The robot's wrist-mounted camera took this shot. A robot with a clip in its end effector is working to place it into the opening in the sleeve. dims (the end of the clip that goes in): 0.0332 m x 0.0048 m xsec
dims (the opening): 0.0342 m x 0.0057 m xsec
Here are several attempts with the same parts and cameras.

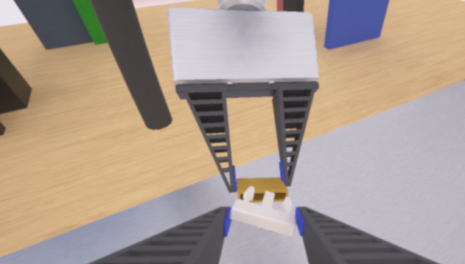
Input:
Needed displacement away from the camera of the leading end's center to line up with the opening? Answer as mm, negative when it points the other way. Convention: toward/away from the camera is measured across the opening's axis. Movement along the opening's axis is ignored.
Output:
2
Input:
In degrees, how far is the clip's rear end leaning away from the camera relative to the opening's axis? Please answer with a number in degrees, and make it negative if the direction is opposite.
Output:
-5
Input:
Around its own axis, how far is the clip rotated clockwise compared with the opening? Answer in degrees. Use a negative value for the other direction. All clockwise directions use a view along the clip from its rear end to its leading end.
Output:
14

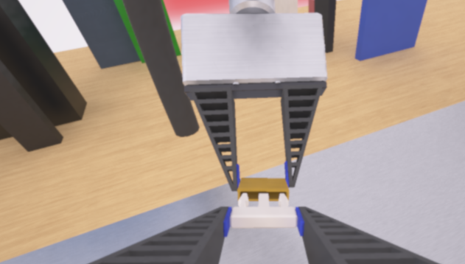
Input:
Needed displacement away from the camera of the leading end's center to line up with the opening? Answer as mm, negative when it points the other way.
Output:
0
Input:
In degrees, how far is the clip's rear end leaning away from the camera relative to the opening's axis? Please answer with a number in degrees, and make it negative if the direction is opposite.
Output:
0
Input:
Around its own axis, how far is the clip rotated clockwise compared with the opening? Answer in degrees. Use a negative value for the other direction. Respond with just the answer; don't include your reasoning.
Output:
0
